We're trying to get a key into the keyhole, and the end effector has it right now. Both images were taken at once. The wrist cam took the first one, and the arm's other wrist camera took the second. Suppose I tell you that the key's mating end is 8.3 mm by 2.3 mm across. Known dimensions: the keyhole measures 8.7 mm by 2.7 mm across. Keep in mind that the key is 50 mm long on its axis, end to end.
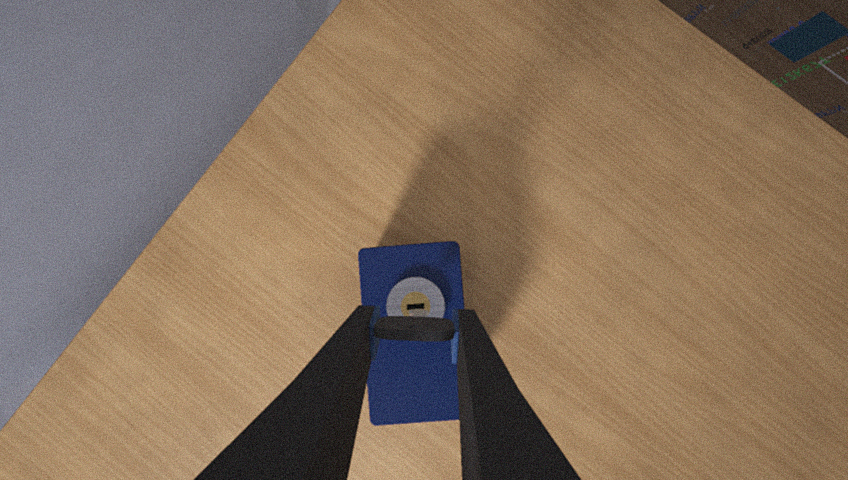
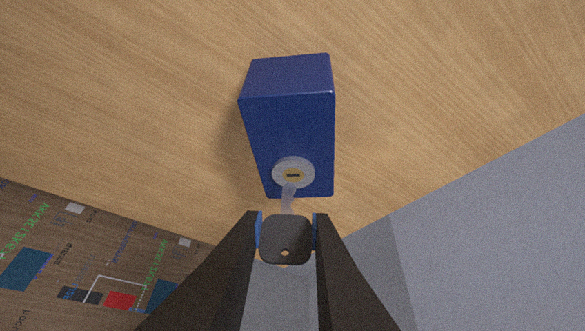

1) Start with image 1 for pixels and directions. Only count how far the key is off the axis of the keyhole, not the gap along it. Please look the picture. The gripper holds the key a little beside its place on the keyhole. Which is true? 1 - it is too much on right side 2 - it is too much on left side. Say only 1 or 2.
1
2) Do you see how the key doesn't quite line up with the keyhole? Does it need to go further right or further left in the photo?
It needs to go further left.
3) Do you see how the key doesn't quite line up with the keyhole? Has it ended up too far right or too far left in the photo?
It's ended up too far right.
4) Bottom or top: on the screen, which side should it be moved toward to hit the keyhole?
top
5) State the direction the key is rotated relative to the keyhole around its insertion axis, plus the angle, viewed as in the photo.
clockwise, 6.4°
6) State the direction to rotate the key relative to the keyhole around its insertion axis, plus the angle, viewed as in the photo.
counterclockwise, 6.4°
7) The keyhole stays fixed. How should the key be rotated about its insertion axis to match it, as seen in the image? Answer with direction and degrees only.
counterclockwise 6.4 degrees
